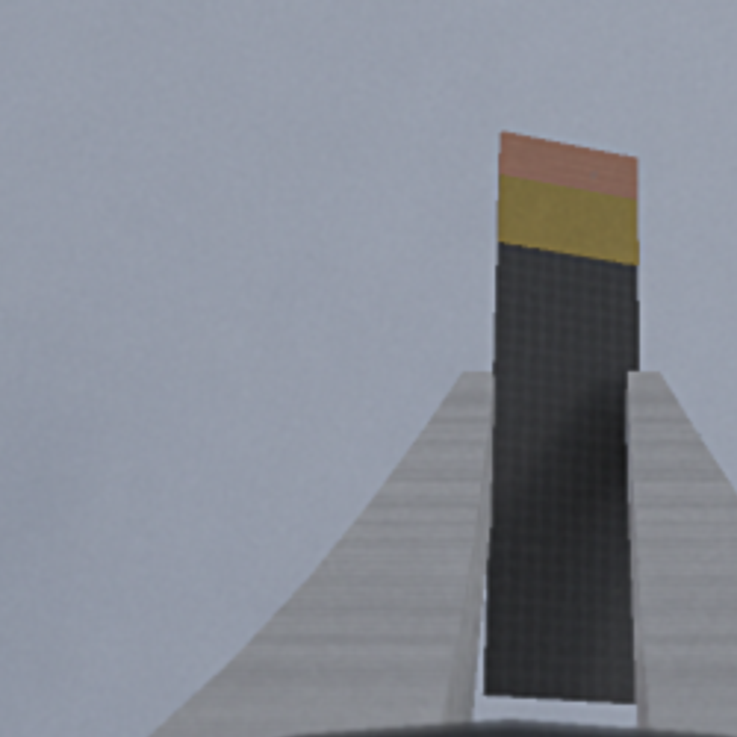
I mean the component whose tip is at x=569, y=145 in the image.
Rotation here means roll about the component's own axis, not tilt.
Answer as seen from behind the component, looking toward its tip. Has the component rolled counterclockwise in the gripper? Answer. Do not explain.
no
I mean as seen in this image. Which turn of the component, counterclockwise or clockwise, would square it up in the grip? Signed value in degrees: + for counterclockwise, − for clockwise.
26.1
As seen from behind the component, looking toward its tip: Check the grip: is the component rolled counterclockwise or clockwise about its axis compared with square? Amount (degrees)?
clockwise, 26.1 degrees
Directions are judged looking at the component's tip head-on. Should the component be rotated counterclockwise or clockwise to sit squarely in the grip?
clockwise
